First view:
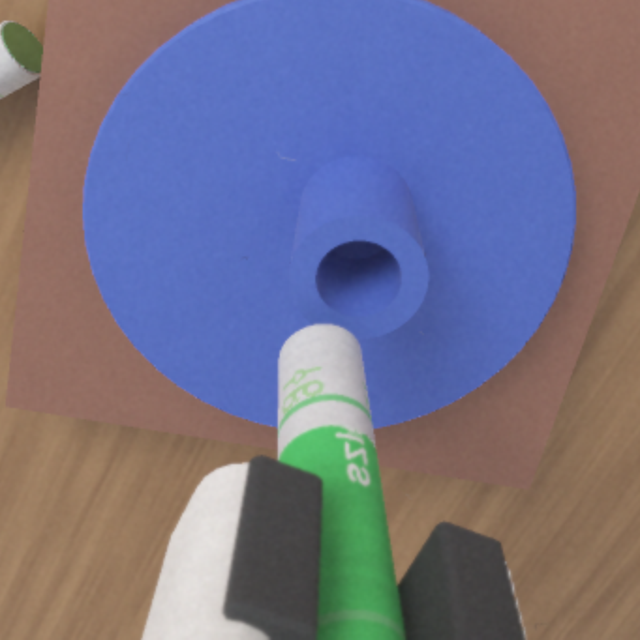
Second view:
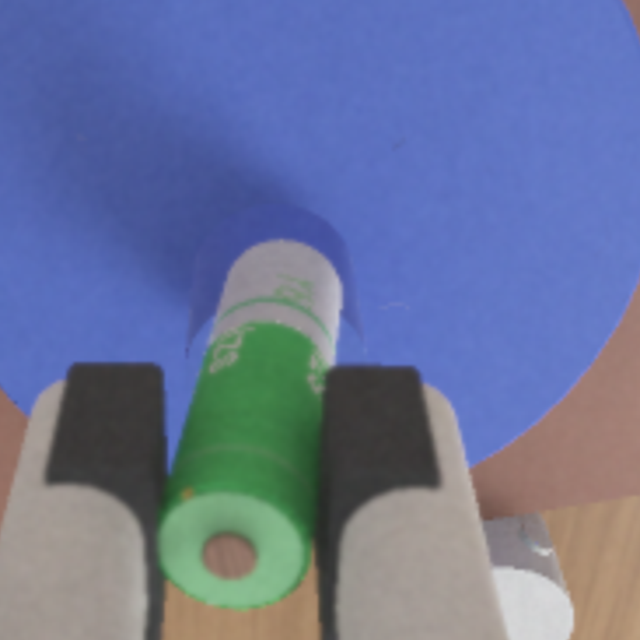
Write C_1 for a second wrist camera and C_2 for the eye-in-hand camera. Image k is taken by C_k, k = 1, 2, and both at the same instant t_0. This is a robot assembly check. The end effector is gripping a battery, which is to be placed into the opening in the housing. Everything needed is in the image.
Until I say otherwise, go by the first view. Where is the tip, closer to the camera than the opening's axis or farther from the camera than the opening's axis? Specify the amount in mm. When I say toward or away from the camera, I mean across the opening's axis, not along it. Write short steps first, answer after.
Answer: The first view: tip at (320, 356), opening at (358, 279)
The second view: tip at (283, 292), opening at (276, 376)
Let g be the gap along the axis, d the offset away from the first view's camera, and s the offset to the right in the first view
s ≈ -6.4 mm
In the first view it looks 12.6 mm out along the axis: 0.54 g + 0.84 d + 0.04 s = 12.6
In the second view it looks -10.2 mm out along the axis: 0.54 g - 0.78 d + 0.31 s = -10.2
Solving: g = 3.6 mm, d = 13.0 mm
=> farther, 13.0 mm
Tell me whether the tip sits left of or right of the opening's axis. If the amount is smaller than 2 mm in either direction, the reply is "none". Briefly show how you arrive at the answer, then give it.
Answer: Tip at (320, 356), opening at (358, 279)
Gap along the axis ≈ 3.6 mm
Pushed straight in, it lands at (321, 342)
Its miss has a component of 36.1 px left
Scale that way ≈ 5.63 px/mm
Offset = 36.1 / 5.63 = 6.4 mm
=> left
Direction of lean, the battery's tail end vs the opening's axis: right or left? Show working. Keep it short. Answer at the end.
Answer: Tip at (320, 356)
30 mm back along its center line: (332, 528)
If it were straight, that would be at (310, 516)
The difference has a component of 22.2 px right
At about 7.79 px/mm, that's 22.2 / 7.79 = 2.8 mm
Its tail end leans asin(2.8 / 30) = 5° that way, so its tip points left
=> right
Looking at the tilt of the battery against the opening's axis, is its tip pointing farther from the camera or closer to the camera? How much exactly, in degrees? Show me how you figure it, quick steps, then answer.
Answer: If it were straight, the battery would be seen about 39° from end-on
It's seen about 43° from end-on
Its tail end leans 43 - 39 = 4° farther from the camera, so its tip points closer to the camera
=> closer, 4°
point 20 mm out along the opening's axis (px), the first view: (361, 357)
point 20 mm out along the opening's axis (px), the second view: (279, 467)
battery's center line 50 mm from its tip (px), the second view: (230, 551)
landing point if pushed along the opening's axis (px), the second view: (283, 278)
